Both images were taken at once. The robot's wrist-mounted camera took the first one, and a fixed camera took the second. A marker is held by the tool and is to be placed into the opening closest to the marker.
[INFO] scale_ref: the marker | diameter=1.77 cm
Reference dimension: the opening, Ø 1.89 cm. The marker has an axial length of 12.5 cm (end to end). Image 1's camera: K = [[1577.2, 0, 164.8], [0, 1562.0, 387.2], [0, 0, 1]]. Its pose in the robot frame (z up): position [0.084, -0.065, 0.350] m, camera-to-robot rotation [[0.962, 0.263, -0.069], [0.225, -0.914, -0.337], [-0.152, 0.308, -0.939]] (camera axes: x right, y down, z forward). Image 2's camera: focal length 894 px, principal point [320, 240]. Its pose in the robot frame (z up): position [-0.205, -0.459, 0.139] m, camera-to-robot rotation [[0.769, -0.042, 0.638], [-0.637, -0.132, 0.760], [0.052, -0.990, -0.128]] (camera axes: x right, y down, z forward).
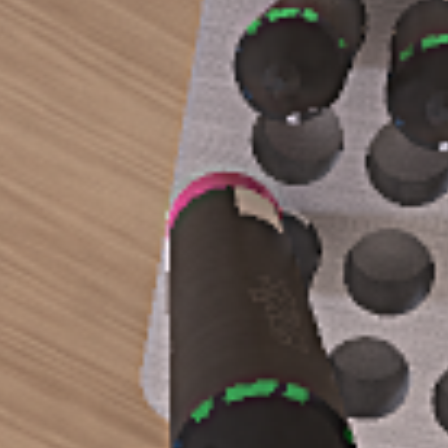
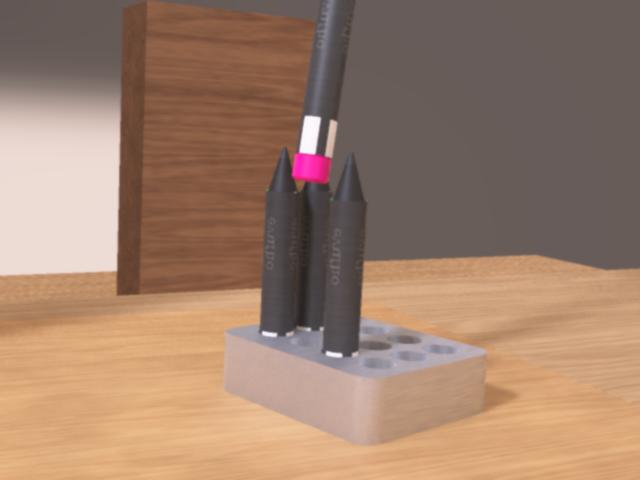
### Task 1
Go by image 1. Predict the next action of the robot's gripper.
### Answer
Tilt the marker's back end 8.7° to the left, pivoting on its leading end. Shift the marker 0.005 m to the right and 0.001 m toward the top of the picture. Then guide it straight in.
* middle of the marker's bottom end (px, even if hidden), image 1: [225, 226]
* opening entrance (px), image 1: [297, 140]
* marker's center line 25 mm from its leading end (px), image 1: [231, 265]
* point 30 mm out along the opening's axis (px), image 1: [285, 165]
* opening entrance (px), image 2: [307, 341]
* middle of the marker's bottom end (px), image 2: [309, 180]
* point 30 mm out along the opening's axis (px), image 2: [310, 283]
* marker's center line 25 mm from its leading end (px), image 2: [317, 130]
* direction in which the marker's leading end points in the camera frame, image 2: [-0.15, 0.99, 0.01]
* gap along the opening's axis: 0.081 m
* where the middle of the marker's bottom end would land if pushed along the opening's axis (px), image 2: [301, 343]
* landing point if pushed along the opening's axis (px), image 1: [271, 142]
